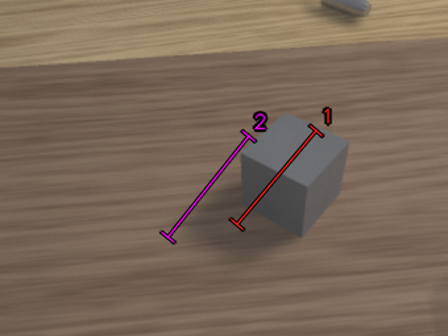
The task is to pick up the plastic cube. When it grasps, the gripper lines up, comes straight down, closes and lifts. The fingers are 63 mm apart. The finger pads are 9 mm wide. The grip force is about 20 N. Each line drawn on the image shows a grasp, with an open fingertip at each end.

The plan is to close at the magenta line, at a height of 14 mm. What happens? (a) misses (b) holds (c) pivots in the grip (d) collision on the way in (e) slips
a
